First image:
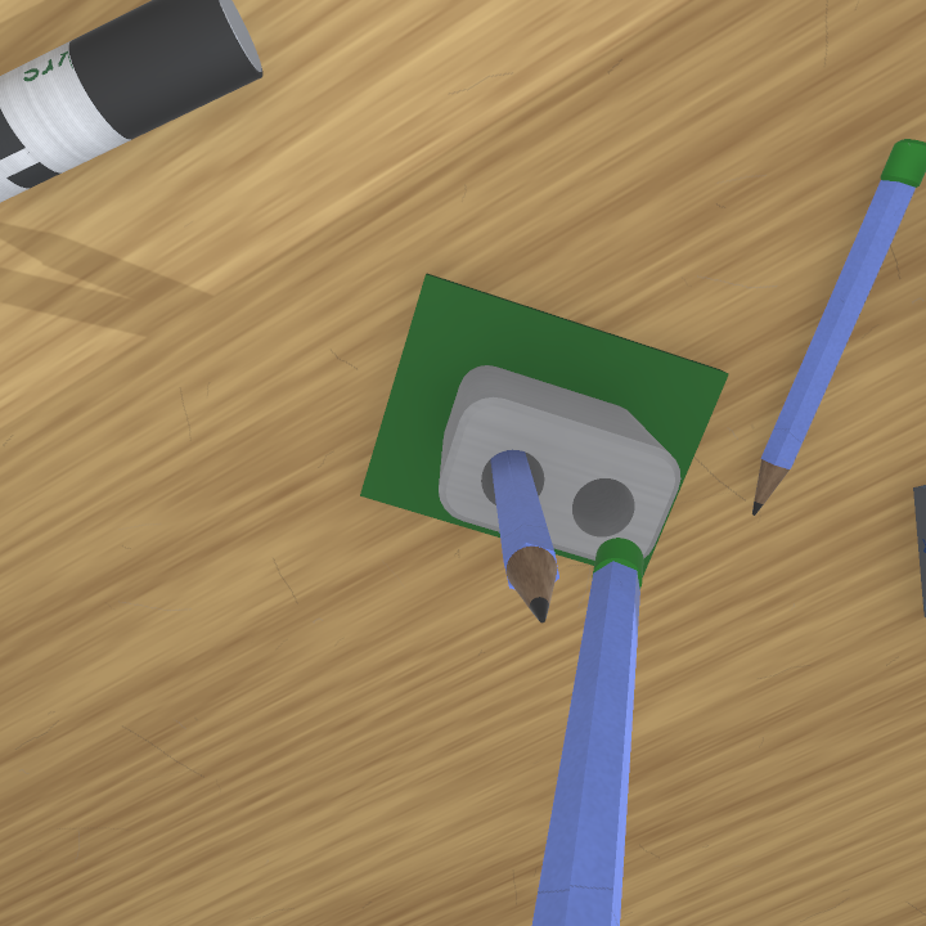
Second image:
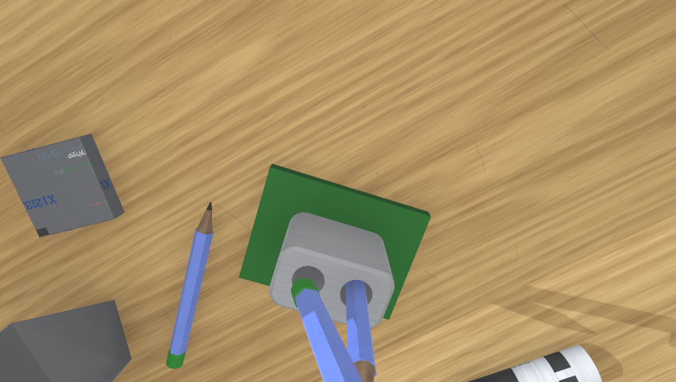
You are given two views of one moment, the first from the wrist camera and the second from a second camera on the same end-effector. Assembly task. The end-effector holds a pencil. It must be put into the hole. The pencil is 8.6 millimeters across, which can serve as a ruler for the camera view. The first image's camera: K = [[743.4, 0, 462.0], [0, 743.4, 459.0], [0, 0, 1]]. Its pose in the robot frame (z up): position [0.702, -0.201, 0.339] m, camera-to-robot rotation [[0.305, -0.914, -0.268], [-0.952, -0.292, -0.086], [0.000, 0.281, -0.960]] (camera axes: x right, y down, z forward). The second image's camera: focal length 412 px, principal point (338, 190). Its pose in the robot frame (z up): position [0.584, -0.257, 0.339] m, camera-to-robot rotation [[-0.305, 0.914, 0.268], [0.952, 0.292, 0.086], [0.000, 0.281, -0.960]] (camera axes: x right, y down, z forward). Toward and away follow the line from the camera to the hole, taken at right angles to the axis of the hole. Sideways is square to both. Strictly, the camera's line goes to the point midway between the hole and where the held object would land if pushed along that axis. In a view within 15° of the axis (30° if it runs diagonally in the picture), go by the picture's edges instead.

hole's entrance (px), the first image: (603, 507)
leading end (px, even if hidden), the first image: (619, 555)
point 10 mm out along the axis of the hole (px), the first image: (613, 526)
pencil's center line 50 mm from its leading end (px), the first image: (596, 752)
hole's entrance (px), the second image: (308, 280)
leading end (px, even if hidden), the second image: (302, 288)
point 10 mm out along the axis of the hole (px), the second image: (306, 294)
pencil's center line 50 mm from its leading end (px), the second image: (338, 374)
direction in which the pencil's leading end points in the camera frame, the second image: [-0.25, -0.17, 0.95]
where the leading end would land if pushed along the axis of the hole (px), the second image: (305, 270)
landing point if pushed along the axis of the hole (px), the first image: (606, 528)
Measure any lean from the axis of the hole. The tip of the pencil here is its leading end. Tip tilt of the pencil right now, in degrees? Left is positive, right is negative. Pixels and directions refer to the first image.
-16°
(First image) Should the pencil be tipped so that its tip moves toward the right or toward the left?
Its tip should move toward the left.
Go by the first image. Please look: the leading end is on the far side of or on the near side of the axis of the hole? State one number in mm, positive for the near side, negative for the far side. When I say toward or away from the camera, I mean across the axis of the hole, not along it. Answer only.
-4
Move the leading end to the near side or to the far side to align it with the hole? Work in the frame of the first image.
near side
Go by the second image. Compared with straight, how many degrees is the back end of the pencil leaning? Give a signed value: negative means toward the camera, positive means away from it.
-9°
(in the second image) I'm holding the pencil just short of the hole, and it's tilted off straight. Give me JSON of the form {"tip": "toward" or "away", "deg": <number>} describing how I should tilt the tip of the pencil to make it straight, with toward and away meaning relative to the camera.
{"tip": "toward", "deg": 9}
